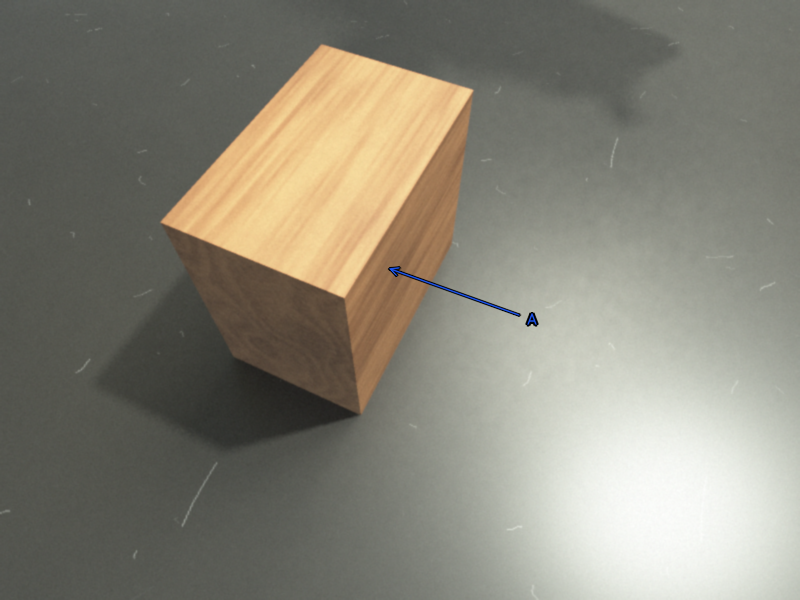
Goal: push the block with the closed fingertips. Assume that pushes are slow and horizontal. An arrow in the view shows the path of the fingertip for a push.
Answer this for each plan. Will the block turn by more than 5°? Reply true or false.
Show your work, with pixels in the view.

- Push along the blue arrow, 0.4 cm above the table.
Center of mass: (342, 236)
Path: (519, 315) to (390, 268)
Looking along the push, its line passes 1.7 cm right of the center of mass.
Pushing on the right turns it counterclockwise.
Answer: true
